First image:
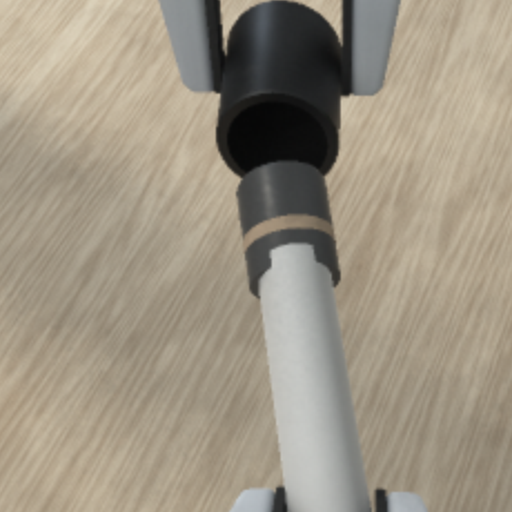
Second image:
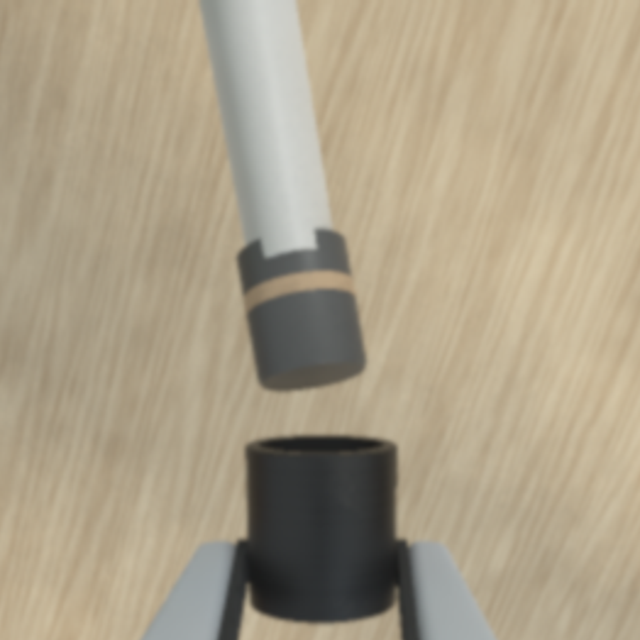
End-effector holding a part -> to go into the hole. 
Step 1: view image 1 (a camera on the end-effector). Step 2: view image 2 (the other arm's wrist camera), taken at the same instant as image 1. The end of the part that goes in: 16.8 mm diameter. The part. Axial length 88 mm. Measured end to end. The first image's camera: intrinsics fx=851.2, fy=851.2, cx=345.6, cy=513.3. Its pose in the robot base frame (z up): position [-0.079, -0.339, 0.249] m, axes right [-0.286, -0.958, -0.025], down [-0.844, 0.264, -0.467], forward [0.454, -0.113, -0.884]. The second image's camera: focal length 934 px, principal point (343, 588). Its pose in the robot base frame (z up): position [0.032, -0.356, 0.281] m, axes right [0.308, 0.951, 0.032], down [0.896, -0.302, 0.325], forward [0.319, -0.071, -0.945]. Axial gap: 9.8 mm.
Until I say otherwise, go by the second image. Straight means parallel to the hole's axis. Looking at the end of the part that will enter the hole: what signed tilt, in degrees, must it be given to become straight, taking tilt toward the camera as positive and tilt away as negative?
-16°
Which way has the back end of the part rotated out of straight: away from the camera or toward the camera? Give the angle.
Away from the camera, 16°
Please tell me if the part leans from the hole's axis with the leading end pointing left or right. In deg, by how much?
10° right
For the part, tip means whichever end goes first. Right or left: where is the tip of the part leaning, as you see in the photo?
right
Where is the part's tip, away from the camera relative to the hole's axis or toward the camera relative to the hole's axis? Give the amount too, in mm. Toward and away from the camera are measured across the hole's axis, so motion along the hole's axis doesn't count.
0.7 mm away
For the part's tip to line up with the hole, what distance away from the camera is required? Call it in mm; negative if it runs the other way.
-0.7
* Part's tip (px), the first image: (280, 186)
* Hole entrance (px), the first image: (277, 145)
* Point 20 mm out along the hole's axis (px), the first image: (271, 225)
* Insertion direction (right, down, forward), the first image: [0.02, -0.90, 0.43]
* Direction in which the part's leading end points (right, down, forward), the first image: [-0.15, -0.98, 0.16]
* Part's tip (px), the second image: (313, 377)
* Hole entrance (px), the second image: (321, 443)
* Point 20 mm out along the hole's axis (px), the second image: (320, 306)
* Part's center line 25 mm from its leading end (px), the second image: (284, 213)
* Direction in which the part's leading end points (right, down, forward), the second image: [0.17, 0.98, 0.01]
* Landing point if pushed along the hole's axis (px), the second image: (314, 443)
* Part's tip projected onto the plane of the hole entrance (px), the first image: (283, 148)
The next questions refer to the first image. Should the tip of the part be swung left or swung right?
It should be swung right.
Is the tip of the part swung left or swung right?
It's swung left.
